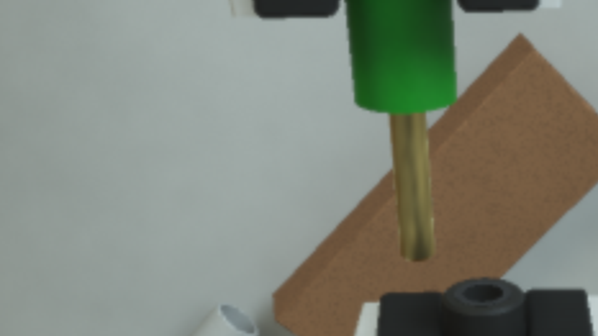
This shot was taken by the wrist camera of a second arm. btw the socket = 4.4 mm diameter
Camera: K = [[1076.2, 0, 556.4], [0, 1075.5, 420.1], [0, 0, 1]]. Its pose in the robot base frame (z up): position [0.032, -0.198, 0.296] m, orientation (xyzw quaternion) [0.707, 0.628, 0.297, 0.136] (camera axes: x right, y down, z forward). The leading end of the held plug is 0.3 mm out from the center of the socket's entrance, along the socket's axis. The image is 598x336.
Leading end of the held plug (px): [418, 257]
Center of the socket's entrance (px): [483, 293]
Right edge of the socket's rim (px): [503, 292]
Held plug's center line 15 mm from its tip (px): [408, 127]
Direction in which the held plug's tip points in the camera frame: [0.00, 0.85, 0.53]
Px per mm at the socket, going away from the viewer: 4.0
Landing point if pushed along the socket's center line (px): [418, 259]
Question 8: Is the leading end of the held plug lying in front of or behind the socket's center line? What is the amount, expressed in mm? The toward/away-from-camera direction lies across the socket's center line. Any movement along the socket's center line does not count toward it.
Behind, 9.8 mm
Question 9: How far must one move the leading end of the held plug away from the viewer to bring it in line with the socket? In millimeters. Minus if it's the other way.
-9.8
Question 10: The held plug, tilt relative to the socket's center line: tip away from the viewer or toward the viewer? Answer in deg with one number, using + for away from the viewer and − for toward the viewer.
0
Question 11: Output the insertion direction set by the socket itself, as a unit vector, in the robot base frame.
[1.00, -0.05, 0.06]
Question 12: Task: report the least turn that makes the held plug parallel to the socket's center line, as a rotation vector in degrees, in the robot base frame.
[0, 0, 0]
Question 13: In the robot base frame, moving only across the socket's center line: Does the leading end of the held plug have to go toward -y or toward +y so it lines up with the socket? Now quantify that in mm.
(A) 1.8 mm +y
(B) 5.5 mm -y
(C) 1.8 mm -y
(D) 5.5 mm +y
D
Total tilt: 0°
